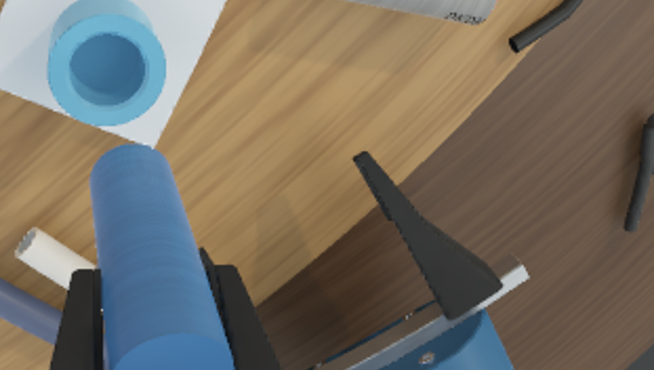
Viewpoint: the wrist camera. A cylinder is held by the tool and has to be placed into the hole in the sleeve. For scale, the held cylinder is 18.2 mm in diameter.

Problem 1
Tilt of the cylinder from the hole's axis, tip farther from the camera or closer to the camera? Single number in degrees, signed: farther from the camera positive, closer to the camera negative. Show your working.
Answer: If it were straight, the cylinder would be seen about 28° from end-on
It's seen about 30° from end-on
Its tail end leans 30 - 28 = 2° farther from the camera, so its tip points closer to the camera
Final answer: -2
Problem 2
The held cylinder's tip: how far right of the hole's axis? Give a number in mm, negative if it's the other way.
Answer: 1.1
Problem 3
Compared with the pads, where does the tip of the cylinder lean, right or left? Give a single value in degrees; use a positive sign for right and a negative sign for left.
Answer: -2
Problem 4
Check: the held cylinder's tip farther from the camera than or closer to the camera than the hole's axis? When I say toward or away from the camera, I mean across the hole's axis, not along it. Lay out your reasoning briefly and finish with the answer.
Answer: Tip at [131, 180], hole at [107, 72]
Gap along the axis ≈ 29.6 mm
Pushed straight in, it lands at [121, 127]
Its miss has a component of 56.9 px farther from the camera
Scale that way ≈ 3.66 px/mm
Offset = 56.9 / 3.66 = 15.5 mm
Final answer: Farther
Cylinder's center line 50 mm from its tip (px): [163, 331]
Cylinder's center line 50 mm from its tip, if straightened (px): [155, 324]
